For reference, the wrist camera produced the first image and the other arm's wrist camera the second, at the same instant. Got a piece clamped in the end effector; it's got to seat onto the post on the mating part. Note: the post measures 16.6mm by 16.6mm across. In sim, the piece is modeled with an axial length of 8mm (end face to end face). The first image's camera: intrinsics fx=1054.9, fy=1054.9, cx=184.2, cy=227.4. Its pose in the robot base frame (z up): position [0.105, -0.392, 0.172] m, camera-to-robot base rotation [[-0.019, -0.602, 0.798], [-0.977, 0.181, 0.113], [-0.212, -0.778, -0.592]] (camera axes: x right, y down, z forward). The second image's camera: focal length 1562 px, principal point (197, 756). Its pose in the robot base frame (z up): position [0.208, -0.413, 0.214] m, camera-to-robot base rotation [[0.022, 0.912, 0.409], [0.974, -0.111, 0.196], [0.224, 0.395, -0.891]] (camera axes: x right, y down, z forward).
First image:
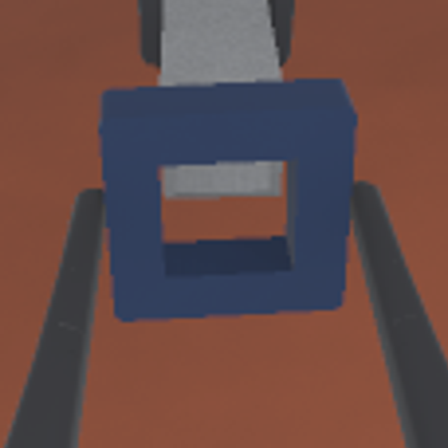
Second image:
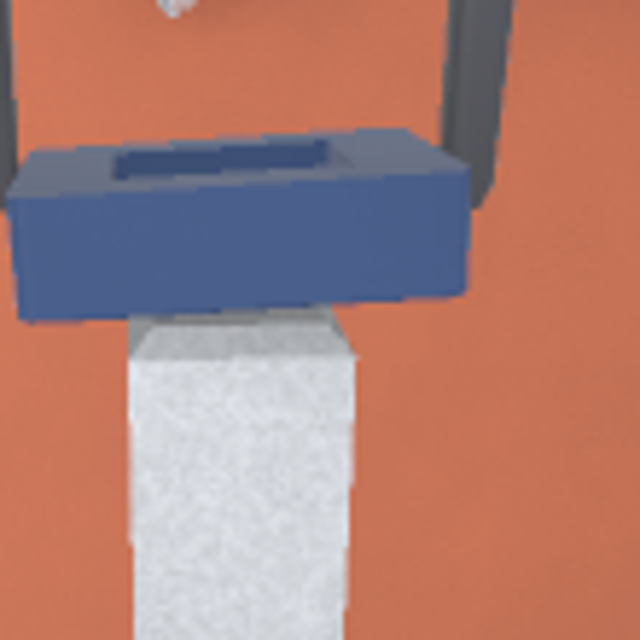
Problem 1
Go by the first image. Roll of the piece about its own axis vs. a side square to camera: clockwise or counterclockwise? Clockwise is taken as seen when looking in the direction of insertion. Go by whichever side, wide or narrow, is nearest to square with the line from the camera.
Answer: Clockwise
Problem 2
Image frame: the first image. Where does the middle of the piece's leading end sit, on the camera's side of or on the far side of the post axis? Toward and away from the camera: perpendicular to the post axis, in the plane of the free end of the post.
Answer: Far side
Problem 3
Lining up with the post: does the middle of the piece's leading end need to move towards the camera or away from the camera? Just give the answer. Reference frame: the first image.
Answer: Towards
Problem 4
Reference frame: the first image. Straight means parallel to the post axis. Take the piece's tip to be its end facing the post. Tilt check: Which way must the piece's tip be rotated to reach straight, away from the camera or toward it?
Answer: The tip must be rotated 2° away from the camera.
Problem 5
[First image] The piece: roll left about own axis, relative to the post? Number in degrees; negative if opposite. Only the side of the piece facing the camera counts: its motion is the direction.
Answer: 0
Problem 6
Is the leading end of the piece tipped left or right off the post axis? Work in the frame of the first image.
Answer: Left
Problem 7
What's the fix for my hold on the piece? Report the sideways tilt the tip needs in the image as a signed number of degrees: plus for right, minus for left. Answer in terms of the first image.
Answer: 3°
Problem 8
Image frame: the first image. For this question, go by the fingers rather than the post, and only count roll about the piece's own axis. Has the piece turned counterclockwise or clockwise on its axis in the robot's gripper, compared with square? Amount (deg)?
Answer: 0°
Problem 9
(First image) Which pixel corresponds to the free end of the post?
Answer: (222, 152)
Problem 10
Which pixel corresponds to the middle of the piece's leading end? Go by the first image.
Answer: (223, 187)
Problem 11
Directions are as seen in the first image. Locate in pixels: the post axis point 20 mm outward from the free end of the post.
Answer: (227, 231)
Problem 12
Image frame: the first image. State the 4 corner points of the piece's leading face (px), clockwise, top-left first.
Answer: (98, 88), (345, 75), (333, 273), (115, 285)
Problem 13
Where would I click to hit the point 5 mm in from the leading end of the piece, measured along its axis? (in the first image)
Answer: (226, 206)
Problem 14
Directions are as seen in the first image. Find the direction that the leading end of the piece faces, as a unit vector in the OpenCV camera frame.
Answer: [-0.05, -0.56, 0.83]
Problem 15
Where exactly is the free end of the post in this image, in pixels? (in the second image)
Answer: (235, 304)
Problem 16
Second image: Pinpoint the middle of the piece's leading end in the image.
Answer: (231, 271)
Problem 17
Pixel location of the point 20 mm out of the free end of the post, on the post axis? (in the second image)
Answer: (238, 15)
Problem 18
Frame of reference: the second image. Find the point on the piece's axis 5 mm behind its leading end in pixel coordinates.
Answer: (228, 205)
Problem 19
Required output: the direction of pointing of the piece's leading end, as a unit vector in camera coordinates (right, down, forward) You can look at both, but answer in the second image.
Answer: [0.05, 0.89, 0.45]
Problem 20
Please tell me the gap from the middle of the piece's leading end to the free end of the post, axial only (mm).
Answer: 1.5 mm
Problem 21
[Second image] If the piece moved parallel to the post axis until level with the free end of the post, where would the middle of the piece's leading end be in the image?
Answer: (231, 291)
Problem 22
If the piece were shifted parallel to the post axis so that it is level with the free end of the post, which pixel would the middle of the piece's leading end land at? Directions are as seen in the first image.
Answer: (223, 181)
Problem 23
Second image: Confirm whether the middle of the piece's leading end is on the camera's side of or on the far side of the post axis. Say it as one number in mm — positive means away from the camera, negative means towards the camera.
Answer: 4.6
